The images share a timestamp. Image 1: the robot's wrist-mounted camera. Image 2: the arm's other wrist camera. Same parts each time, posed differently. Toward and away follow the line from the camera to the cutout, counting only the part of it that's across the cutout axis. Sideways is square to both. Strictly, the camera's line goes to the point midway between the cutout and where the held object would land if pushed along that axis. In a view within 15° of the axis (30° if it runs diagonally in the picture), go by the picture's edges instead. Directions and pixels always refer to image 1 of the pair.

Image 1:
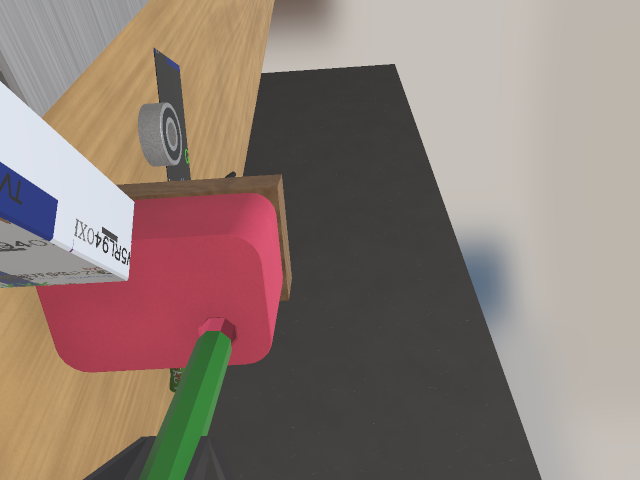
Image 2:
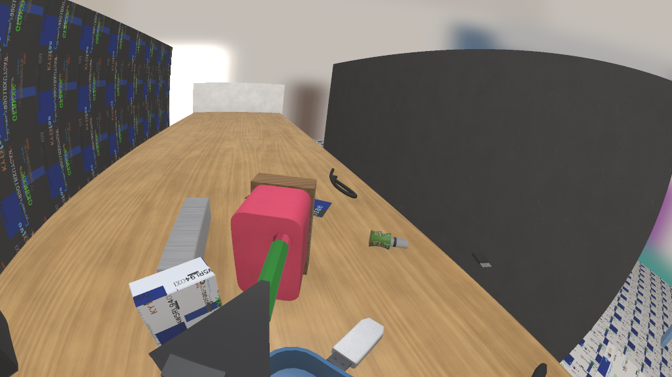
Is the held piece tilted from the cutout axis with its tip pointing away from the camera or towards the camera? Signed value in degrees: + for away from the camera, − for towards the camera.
-1.0
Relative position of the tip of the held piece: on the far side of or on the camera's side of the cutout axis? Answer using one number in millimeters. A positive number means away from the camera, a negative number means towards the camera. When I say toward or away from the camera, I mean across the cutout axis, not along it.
-0.2
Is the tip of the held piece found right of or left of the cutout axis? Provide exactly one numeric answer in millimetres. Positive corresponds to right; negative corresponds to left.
0.2
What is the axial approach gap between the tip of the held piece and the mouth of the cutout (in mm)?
5.9 mm

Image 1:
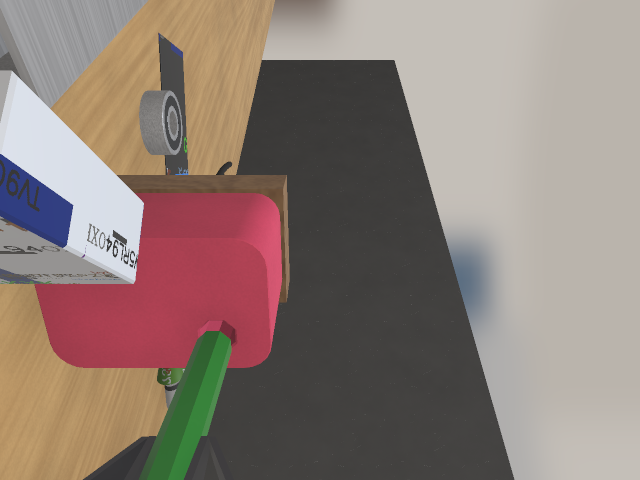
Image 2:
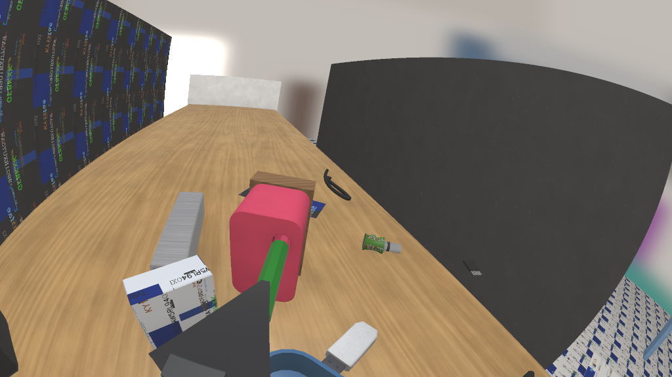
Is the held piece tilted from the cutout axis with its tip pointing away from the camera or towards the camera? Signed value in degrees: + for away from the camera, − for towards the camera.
0.0
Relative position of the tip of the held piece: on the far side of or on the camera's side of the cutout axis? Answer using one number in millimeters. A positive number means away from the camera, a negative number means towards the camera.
0.0
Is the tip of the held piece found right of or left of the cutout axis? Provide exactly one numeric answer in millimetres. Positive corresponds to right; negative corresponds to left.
0.0
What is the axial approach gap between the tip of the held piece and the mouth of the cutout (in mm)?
4.1 mm

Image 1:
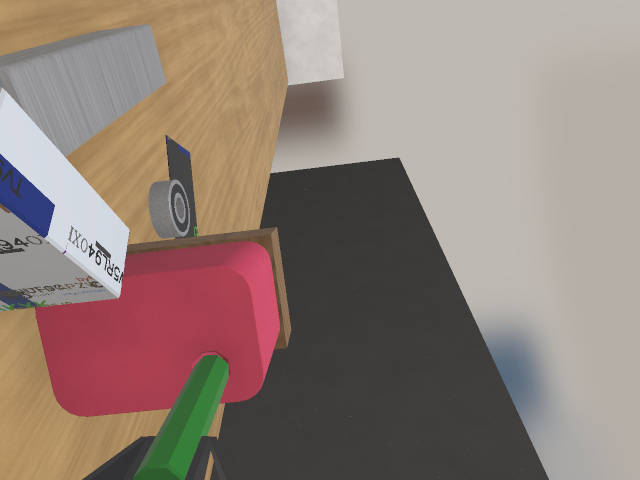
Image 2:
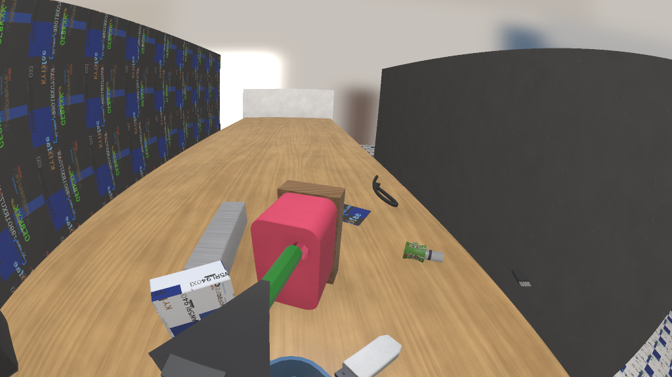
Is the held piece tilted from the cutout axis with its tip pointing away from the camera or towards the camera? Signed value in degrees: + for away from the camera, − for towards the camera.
1.9
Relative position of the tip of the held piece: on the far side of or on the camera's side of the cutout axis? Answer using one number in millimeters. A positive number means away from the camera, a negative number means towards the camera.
-2.6
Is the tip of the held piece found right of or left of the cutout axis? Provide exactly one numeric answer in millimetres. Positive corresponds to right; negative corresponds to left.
0.5
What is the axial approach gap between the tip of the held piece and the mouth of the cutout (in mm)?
4.7 mm

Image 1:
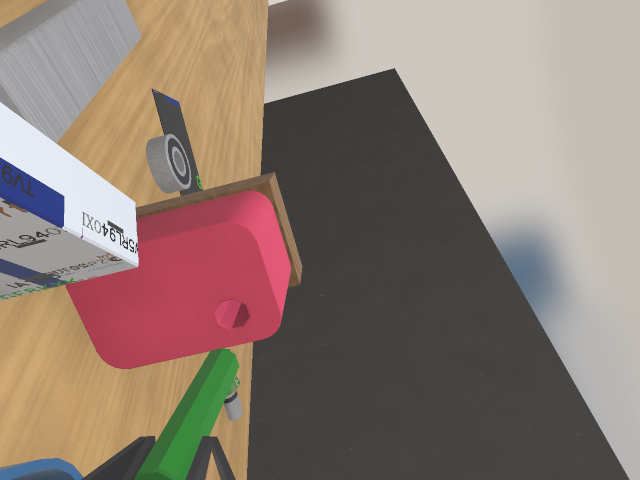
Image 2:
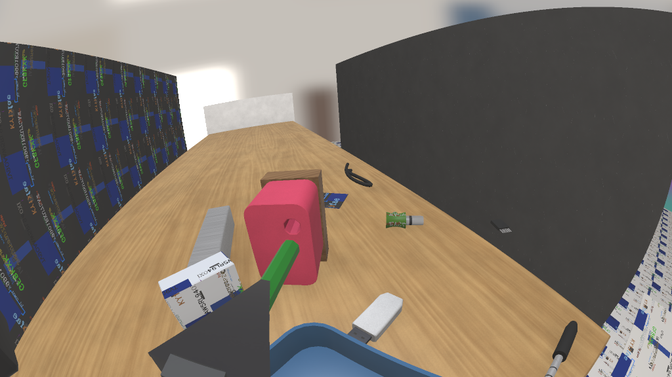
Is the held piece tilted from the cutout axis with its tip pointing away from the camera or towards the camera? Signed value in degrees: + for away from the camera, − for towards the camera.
5.3
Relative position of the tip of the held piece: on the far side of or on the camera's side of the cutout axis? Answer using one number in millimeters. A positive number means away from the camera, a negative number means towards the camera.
3.8
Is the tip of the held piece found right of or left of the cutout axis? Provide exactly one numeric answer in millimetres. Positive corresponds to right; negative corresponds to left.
2.6
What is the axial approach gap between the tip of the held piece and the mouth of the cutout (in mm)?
23.5 mm
